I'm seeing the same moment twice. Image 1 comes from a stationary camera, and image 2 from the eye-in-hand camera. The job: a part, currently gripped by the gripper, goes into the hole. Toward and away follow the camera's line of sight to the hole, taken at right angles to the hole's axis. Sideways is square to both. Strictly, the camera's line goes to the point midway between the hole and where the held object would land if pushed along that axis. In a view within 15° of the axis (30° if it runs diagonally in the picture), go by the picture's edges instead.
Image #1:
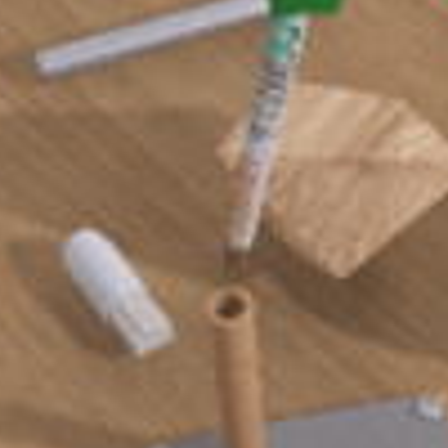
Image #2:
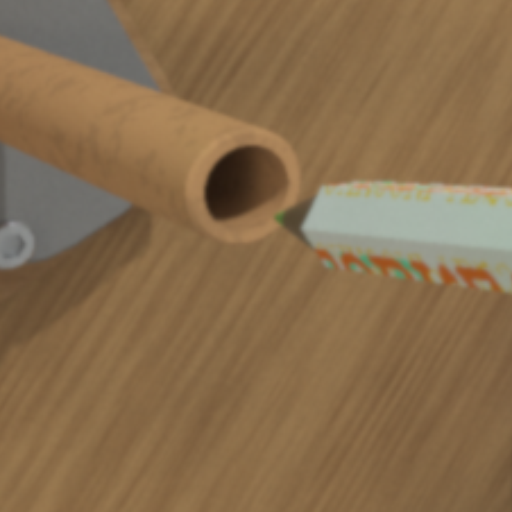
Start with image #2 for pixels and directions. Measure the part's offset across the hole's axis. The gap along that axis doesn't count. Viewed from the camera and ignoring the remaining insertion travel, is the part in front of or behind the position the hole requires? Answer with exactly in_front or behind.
in_front

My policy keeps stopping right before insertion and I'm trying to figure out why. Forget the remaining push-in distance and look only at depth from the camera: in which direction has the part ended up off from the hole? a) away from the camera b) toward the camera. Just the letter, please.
b

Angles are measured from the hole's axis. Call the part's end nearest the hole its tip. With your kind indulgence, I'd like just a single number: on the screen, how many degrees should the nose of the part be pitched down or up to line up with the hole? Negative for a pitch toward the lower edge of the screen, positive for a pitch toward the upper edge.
+7°

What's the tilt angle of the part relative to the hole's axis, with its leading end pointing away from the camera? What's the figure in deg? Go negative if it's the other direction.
9

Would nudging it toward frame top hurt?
No

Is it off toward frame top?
No
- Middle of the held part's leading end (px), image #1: [228, 273]
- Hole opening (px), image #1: [229, 306]
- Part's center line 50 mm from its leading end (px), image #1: [260, 139]
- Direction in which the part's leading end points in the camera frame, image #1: [-0.19, 0.56, 0.81]
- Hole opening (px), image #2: [246, 188]
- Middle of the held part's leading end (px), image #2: [278, 217]
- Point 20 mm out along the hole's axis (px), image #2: [359, 233]
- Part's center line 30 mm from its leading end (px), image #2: [439, 232]
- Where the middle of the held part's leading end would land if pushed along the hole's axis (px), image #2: [222, 193]
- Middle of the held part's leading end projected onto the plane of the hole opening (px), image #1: [231, 298]
